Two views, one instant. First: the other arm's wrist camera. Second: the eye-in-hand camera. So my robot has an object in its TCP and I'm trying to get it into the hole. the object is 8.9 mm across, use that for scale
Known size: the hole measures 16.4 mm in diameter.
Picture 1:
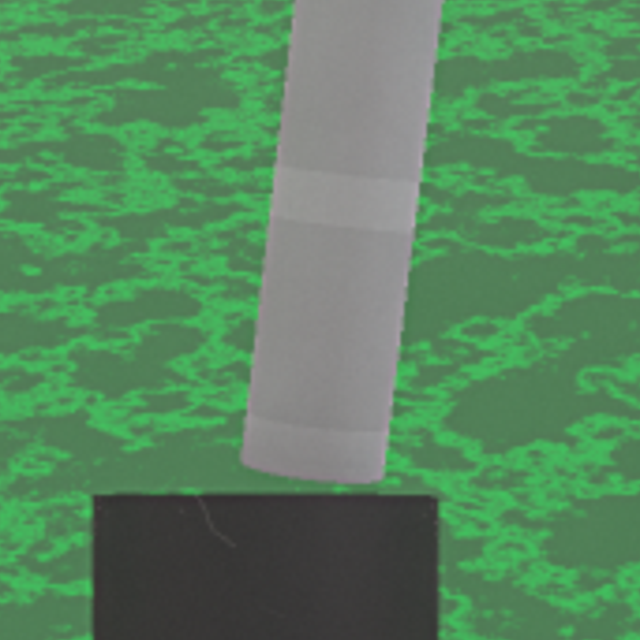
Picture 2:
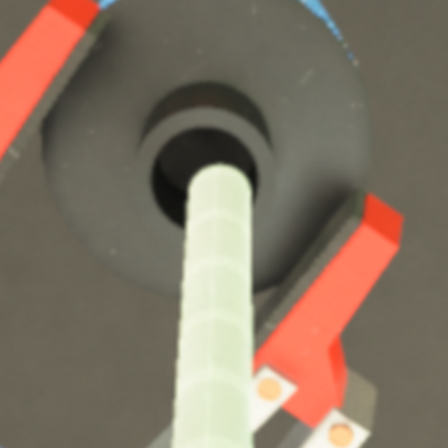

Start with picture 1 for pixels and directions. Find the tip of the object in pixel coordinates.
(311, 469)
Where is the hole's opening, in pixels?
(265, 496)
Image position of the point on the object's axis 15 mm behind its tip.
(340, 231)
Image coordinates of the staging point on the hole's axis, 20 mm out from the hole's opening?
(266, 179)
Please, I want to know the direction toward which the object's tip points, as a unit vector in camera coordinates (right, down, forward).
[-0.11, 0.98, 0.14]
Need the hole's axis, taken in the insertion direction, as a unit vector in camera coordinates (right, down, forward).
[0.00, 1.00, -0.05]
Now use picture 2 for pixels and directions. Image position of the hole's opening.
(204, 180)
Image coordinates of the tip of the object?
(219, 193)
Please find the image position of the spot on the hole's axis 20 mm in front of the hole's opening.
(203, 206)
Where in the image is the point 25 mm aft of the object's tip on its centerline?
(217, 266)
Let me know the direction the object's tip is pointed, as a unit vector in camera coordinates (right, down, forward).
[0.03, -0.47, 0.88]
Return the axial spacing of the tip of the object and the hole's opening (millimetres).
1.7
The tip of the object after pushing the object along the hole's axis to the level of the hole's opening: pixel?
(219, 191)
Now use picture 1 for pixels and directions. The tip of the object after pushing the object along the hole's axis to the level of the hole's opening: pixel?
(311, 496)
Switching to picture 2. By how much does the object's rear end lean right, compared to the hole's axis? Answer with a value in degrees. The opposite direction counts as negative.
-1
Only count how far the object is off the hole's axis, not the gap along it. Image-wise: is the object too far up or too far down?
Too far down
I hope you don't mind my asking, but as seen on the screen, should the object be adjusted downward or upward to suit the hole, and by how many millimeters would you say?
Upward, 1.7 mm
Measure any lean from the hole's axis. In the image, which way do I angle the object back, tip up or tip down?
Tip down
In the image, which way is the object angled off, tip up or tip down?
Tip up
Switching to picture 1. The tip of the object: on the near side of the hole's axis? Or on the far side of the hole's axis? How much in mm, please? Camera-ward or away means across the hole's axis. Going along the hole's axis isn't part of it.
0.1 mm to the near side
